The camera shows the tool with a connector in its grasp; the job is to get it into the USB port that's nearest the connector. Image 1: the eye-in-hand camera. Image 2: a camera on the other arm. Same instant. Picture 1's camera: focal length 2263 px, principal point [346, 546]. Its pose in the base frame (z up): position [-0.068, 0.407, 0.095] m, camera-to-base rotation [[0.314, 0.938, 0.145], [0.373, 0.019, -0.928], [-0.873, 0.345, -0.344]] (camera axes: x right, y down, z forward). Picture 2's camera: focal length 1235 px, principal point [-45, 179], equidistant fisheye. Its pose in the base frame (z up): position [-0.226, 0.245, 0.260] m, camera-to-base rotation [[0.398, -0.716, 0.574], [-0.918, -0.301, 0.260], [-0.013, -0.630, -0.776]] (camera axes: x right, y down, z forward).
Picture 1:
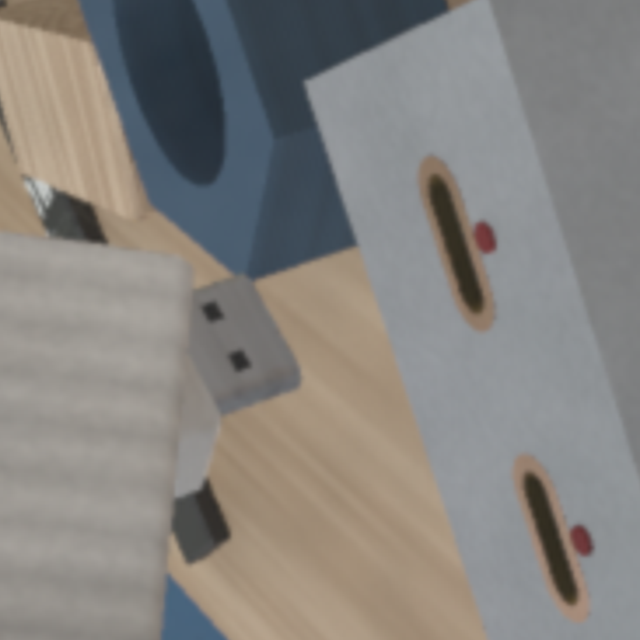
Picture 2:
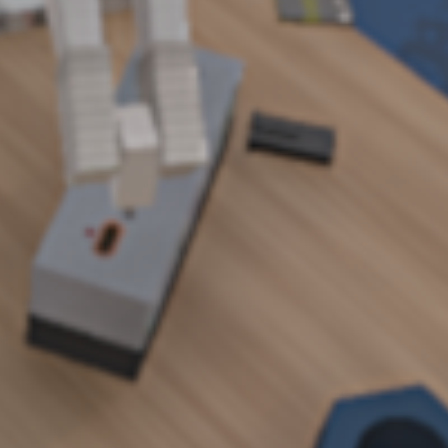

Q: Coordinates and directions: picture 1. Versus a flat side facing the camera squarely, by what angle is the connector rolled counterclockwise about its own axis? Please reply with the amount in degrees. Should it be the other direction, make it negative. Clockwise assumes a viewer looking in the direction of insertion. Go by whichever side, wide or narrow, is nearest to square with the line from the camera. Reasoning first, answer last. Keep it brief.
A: Across its leading end, its midline runs from [242, 276] to [302, 384]
Square to the camera, that would run from [249, 265] to [294, 394]
So it's rolled about 26° counterclockwise
Final answer: +26

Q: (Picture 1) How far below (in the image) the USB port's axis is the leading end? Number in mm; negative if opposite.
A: +1.2

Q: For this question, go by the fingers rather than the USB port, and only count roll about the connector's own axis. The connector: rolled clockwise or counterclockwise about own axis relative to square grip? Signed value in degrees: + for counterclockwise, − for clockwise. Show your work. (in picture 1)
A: Across its leading end, its midline runs from [242, 276] to [302, 384]
Square in the fingers, that would run from [242, 276] to [302, 384]
So it's rolled about 0°
Final answer: 0

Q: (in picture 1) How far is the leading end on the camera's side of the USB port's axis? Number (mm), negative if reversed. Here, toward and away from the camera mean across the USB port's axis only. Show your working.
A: Picture 1: leading end at [272, 330], USB port at [456, 244]
Picture 2: leading end at [126, 204], USB port at [108, 238]
Let g be the gap along the axis, d the offset away from picture 1's camera, and s the offset downward in picture 1
s ≈ 1.2 mm
In picture 1 it looks 12.1 mm out along the axis: 0.9 g + 0.43 d = 12.1
In picture 2 it looks 2.8 mm across the axis (right is positive): 0.98 d + 0.17 s = 2.8
Solving: g = 12.2 mm, d = 2.6 mm
Final answer: -2.6

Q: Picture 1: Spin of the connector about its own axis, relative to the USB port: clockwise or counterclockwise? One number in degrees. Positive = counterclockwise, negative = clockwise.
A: +29

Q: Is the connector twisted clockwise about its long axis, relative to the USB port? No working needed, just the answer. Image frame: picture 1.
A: No
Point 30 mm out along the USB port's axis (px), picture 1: [1, 402]
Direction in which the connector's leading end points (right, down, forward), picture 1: [0.87, -0.34, 0.36]
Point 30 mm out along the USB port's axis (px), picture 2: [120, 153]
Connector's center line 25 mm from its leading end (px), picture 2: [136, 129]
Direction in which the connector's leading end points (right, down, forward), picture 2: [0.03, 0.63, 0.77]
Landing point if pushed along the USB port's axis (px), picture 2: [120, 238]
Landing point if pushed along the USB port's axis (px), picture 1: [445, 269]
